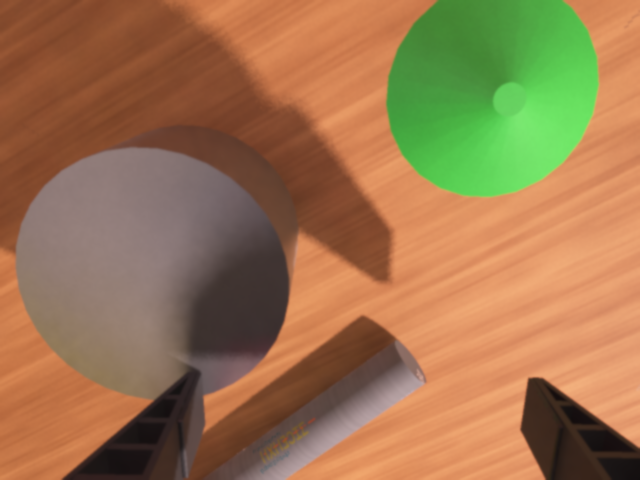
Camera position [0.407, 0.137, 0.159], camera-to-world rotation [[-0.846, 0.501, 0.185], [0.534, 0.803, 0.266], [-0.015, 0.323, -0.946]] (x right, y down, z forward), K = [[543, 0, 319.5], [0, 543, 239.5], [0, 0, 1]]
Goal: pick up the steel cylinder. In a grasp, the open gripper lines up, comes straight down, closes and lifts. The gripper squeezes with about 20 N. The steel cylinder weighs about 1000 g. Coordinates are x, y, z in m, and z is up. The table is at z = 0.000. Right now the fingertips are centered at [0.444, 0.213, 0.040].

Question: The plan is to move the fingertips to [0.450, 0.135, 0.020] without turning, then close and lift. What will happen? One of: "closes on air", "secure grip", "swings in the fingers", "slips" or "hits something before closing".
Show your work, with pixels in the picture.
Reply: Open fingertips: [22, 138] and [342, 142]
Their height above the table: 0.020 m
Way in: clear.
The fingers overlap it by 0.020 m from their tips.
They meet a corner or a slope.
That's too steep for friction to hold.
Answer: slips

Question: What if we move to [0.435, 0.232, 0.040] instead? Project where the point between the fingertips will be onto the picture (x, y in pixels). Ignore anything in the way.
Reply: [431, 438]

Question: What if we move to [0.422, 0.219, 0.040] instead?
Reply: [449, 376]
